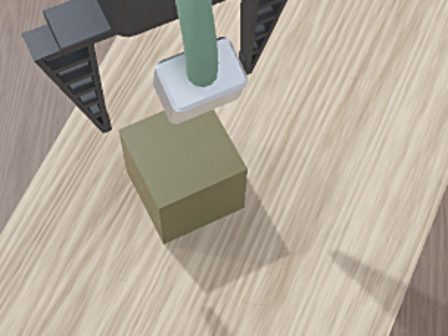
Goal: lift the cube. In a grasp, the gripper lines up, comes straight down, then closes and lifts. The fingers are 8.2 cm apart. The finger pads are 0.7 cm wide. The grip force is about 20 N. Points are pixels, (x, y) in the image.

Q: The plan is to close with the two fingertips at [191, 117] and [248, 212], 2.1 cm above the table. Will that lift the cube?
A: Yes.
